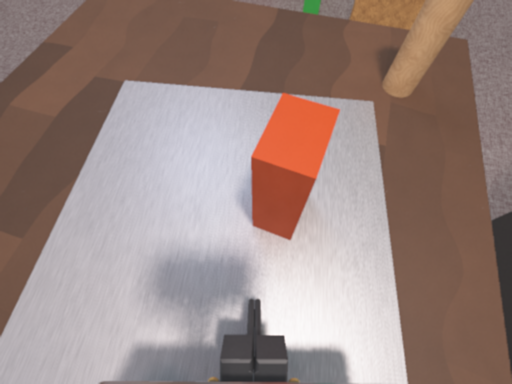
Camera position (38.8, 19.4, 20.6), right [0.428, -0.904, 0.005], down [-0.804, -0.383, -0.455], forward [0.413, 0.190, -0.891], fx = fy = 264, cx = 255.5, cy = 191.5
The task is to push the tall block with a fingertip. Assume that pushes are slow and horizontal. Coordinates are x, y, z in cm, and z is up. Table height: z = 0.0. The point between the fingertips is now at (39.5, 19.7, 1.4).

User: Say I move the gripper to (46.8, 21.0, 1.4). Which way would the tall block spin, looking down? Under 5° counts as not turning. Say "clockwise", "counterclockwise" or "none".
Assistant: none

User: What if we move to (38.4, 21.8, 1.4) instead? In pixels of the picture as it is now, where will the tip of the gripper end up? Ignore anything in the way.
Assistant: (218, 315)
